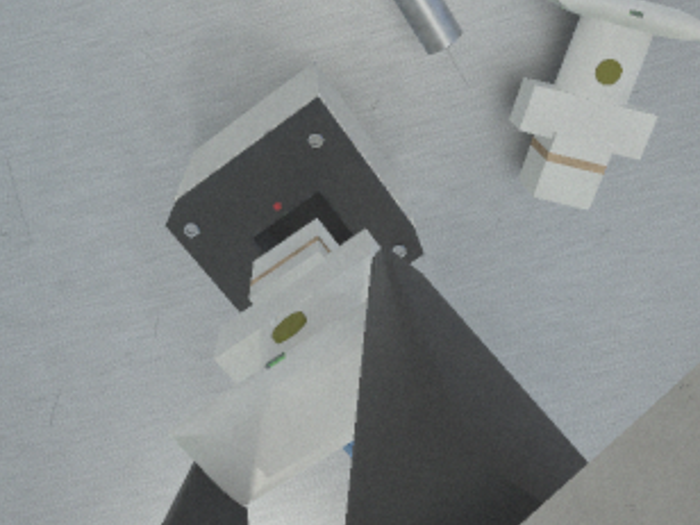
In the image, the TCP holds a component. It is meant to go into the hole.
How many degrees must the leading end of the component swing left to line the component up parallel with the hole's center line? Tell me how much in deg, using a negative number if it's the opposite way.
0
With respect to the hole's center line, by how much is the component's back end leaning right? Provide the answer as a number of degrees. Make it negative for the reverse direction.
0
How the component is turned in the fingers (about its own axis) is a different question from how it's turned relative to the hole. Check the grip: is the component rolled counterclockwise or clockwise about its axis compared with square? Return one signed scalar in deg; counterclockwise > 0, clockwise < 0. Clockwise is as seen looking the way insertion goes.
-15
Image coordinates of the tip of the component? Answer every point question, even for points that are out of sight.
(308, 267)
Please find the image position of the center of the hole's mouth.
(310, 247)
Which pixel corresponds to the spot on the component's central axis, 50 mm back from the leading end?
(310, 358)
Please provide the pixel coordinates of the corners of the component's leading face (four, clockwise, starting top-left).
(256, 260), (316, 219), (359, 274), (300, 313)
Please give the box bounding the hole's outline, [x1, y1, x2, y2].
[252, 192, 367, 299]
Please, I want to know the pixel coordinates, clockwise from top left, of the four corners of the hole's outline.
(252, 239), (319, 192), (367, 255), (301, 299)
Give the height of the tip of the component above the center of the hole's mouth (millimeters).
17.4 mm
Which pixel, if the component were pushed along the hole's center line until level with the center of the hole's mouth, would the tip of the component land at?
(307, 244)
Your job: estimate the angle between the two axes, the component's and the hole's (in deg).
0 degrees
